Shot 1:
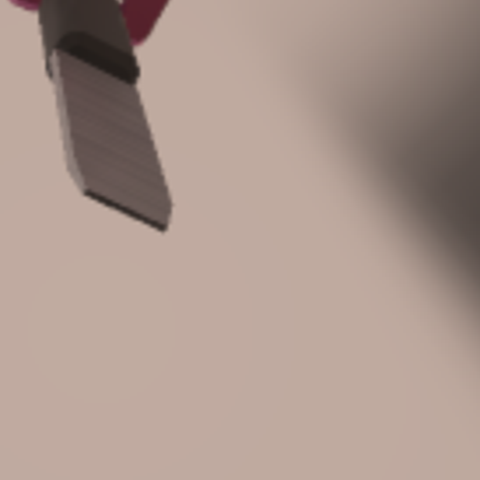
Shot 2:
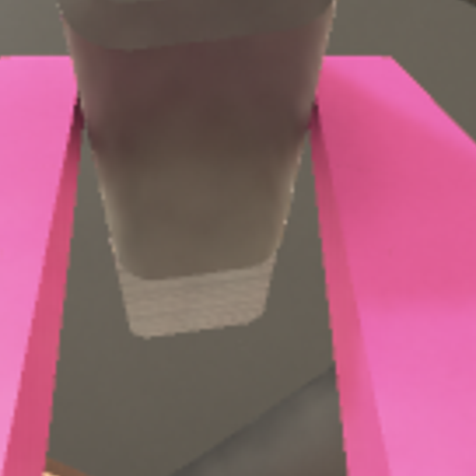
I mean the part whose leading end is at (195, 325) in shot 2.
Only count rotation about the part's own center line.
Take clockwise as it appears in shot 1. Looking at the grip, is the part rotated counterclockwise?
no
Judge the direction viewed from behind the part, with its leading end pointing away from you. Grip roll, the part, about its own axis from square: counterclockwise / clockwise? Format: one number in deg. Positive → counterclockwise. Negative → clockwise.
+8
